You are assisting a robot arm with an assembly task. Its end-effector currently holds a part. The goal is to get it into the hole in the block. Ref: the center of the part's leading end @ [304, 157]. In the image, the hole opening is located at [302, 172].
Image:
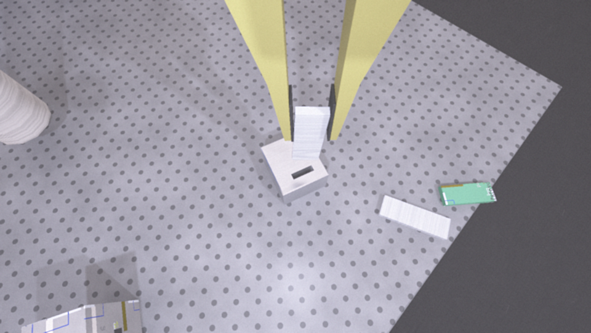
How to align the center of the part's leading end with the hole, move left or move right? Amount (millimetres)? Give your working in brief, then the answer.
Lower end at [304, 157], hole at [302, 172]
Gap along the axis ≈ 39.8 mm
Pushed straight in, it lands at [303, 172]
Its miss has a component of 1.1 px right
Scale that way ≈ 0.96 px/mm
Offset = 1.1 / 0.96 = 1.1 mm
Answer: 1.1 mm left
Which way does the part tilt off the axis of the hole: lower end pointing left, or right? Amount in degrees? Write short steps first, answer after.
Lower end at [304, 157]
50 mm back along its center line: [309, 128]
If it were straight, that would be at [307, 129]
The difference has a component of 2.5 px right
At about 1.34 px/mm, that's 2.5 / 1.34 = 1.9 mm
Its back end leans asin(1.9 / 50) = 2° that way, so its lower end points left
Answer: 2 degrees left
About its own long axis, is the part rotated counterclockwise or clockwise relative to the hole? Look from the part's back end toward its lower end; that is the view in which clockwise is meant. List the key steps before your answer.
Across its lower end, its midline runs from [292, 157] to [317, 157]
Matched to the hole, that would run from [293, 162] to [316, 152]
So it's rolled about 25° clockwise
Answer: Clockwise
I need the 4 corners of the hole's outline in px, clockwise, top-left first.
[290, 174], [311, 165], [314, 170], [293, 179]
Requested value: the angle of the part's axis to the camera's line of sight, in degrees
25
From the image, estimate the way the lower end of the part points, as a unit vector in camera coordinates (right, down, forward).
[-0.04, 0.39, 0.92]
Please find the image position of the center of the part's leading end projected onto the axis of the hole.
[303, 156]
